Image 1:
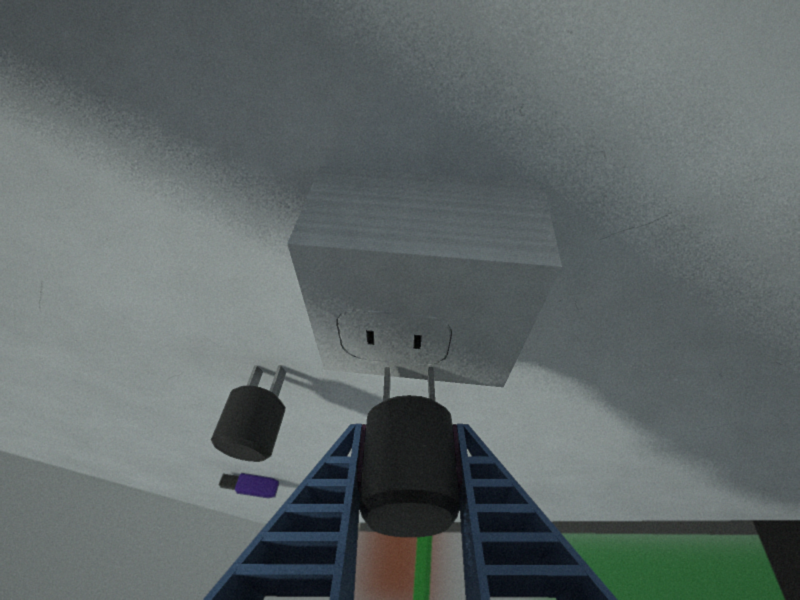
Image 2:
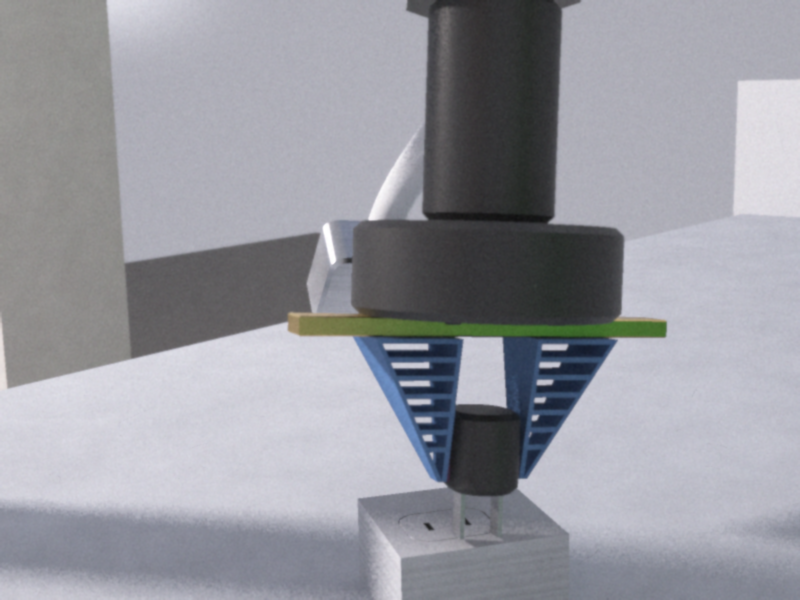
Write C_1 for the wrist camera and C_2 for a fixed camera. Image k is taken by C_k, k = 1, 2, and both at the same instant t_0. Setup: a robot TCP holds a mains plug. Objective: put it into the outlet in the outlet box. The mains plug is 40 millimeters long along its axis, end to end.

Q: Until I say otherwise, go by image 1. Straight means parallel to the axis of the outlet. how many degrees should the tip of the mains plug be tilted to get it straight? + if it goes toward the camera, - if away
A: +7°
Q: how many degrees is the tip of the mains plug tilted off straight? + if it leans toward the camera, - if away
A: -7°
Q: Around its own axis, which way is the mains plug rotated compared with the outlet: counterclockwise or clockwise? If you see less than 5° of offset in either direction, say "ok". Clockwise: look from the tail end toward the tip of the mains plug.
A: ok
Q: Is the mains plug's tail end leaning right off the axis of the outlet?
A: yes
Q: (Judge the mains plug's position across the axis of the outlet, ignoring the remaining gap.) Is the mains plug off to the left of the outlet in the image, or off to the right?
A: It's off to the right.
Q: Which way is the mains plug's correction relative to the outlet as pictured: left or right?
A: Left
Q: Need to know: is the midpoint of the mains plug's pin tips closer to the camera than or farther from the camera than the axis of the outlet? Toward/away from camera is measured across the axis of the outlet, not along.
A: farther
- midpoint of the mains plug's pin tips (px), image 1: (409, 372)
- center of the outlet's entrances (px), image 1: (393, 339)
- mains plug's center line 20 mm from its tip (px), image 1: (409, 436)
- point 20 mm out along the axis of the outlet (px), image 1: (384, 410)
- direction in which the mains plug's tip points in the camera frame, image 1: [0.00, -0.70, 0.72]
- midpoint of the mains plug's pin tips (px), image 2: (477, 536)
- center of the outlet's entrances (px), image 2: (447, 524)
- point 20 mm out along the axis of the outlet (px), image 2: (446, 465)
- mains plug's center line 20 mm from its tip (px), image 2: (479, 473)
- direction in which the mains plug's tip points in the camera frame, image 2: [-0.03, 1.00, 0.04]
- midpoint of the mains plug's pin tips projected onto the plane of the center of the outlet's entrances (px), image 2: (477, 539)
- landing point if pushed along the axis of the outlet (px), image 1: (409, 369)
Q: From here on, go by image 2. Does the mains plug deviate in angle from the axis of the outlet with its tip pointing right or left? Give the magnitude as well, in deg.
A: 3° left
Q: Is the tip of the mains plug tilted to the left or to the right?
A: The tip is tilted to the left.
